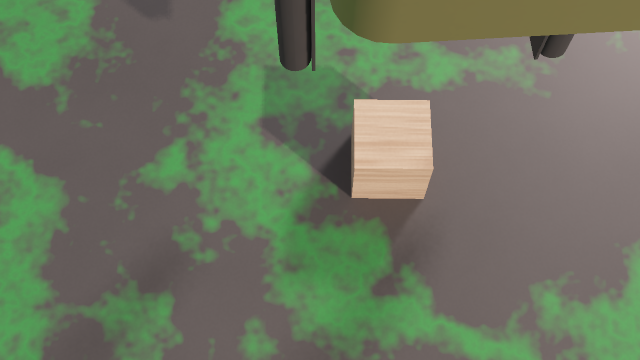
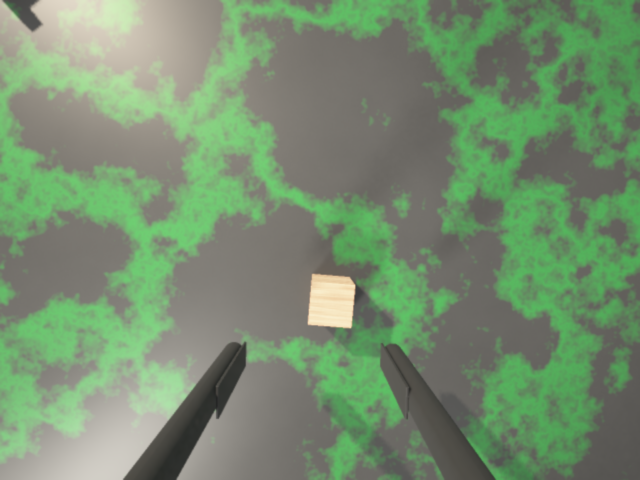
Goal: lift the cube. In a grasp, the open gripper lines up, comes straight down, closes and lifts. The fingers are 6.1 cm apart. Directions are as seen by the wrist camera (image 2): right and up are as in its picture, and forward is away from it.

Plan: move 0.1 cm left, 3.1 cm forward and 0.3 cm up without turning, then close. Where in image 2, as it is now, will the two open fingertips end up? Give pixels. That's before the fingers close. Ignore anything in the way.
(260, 323) and (365, 324)

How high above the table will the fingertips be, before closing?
0.7 cm

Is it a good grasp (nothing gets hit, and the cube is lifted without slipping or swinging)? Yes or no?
No
